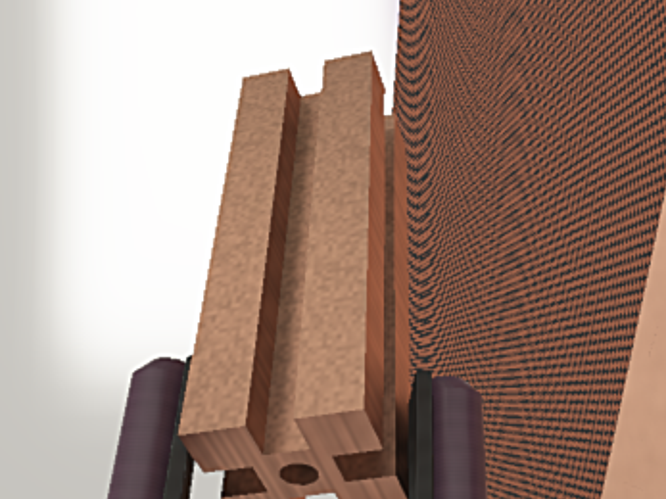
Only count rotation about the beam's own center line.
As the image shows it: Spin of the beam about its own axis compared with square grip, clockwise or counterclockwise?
Counterclockwise
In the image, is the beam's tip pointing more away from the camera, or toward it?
Away
